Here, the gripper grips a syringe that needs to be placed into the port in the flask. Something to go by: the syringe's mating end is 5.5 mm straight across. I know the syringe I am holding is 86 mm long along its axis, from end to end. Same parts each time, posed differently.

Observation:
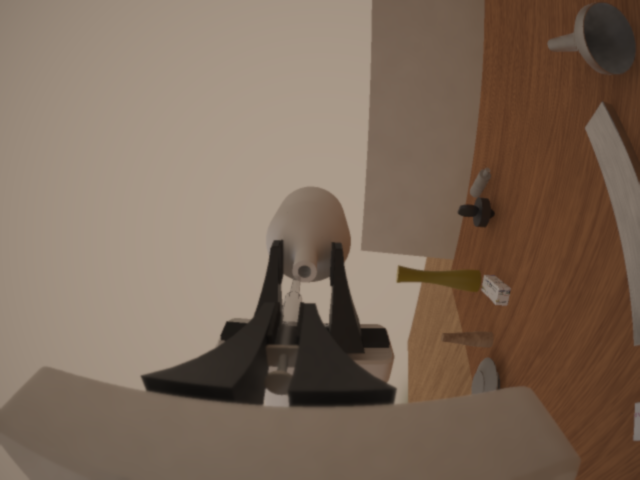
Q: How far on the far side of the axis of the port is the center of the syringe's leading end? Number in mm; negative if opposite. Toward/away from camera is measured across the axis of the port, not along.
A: 3.8
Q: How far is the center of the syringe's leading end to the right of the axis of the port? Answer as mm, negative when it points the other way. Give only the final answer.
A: -3.8
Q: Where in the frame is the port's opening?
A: (304, 271)
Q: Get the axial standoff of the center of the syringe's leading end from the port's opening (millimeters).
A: 3.1 mm

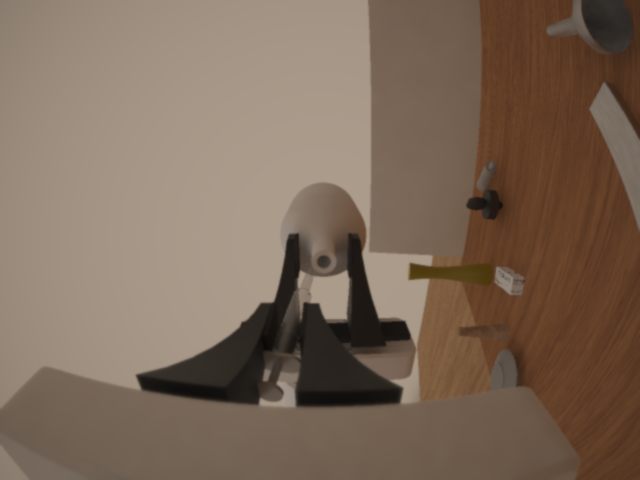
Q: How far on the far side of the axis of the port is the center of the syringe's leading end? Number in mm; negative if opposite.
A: 5.3
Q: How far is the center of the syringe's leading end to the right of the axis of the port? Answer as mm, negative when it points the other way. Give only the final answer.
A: -7.0
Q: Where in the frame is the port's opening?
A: (323, 261)
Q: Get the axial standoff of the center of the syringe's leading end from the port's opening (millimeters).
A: 2.0 mm

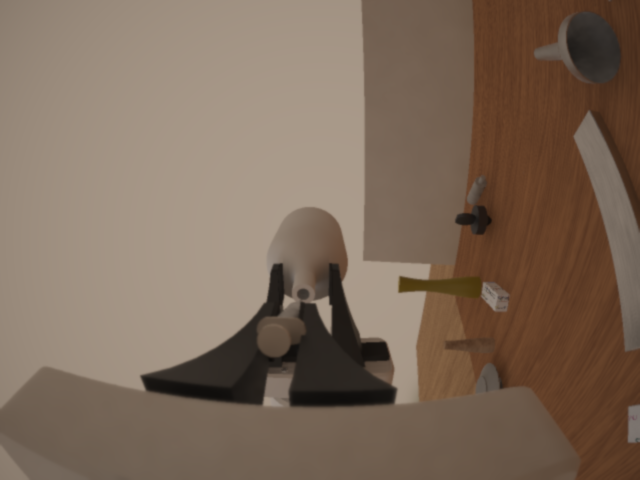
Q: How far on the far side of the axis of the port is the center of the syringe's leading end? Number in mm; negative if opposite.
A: 1.4
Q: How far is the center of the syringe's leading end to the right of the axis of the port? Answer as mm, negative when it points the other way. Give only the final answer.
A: -1.1
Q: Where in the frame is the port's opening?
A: (303, 294)
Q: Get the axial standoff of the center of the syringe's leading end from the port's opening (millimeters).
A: 9.9 mm

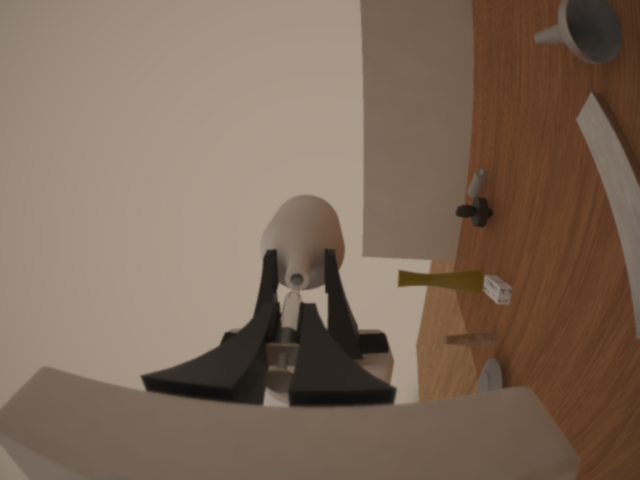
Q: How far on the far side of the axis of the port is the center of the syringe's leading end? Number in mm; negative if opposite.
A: 0.0
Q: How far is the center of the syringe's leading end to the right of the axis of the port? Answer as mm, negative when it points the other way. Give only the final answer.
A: 0.0
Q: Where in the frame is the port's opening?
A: (297, 279)
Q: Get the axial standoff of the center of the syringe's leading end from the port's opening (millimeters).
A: 1.5 mm

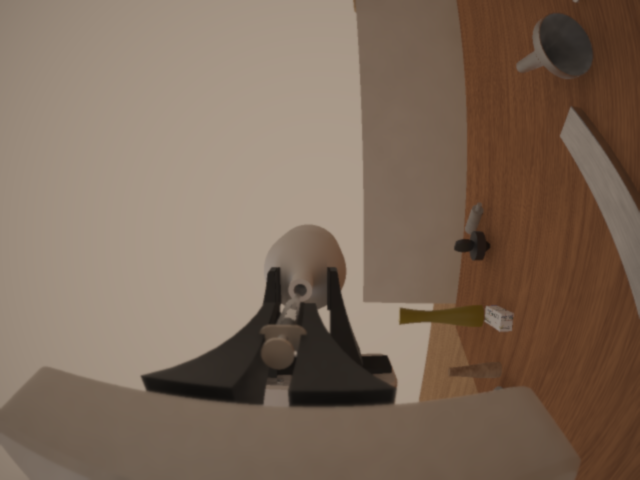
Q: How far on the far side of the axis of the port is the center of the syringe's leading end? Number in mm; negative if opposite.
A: 3.3
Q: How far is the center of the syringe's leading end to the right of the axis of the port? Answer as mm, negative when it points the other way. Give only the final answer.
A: -0.8
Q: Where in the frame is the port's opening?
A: (300, 290)
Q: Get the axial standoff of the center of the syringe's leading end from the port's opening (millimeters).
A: 4.0 mm

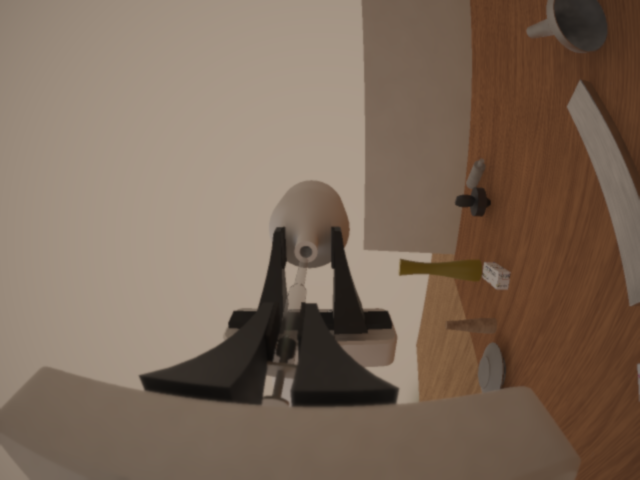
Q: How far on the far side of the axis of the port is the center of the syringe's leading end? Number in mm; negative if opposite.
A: -1.8
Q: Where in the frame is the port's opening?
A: (305, 251)
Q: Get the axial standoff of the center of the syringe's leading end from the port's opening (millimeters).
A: 19.7 mm

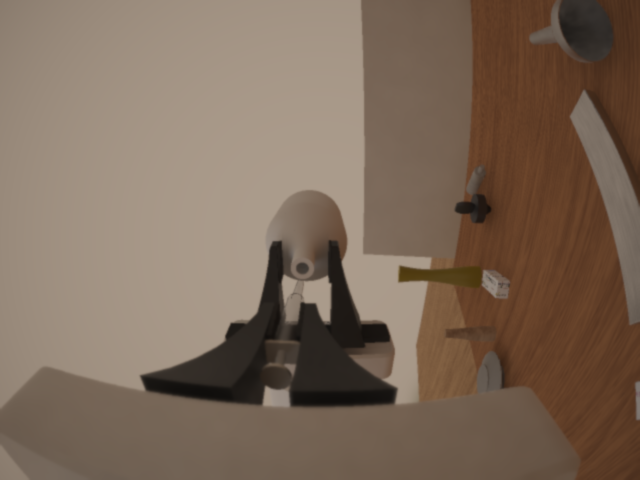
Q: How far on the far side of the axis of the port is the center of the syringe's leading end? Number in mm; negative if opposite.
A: 4.5
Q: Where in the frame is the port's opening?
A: (302, 268)
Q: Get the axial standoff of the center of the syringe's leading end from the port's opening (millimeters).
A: 11.6 mm

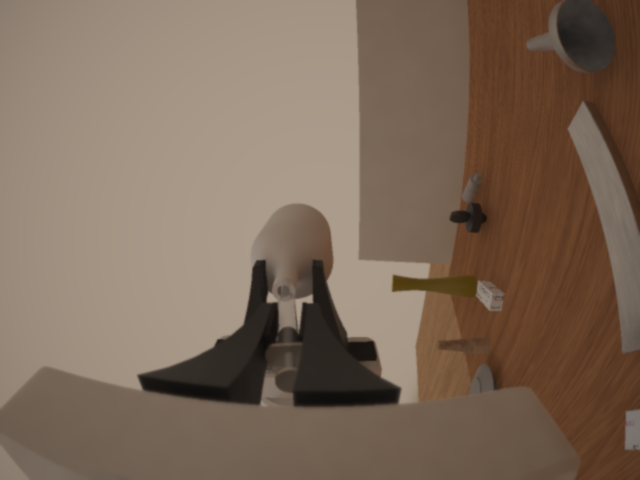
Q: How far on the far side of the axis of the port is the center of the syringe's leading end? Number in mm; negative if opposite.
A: -8.3
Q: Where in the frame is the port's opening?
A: (283, 291)
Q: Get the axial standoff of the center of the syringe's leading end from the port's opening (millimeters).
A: 2.8 mm
